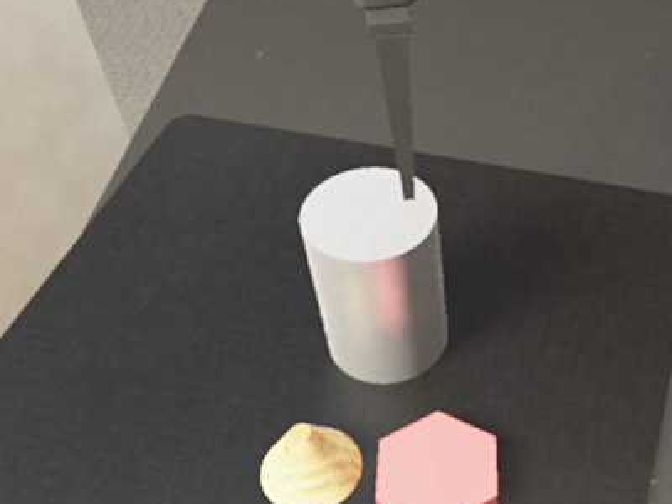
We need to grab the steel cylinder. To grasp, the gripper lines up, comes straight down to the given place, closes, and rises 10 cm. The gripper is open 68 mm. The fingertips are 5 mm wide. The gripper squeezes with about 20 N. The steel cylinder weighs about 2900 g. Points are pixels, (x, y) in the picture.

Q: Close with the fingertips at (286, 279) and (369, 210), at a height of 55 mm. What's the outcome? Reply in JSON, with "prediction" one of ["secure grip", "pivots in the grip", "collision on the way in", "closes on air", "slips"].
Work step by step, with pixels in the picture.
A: Way in: clear.
The fingers overlap it by 44 mm from their tips.
They meet a corner or a slope.
That's too steep for friction to hold.
Answer: {"prediction": "slips"}
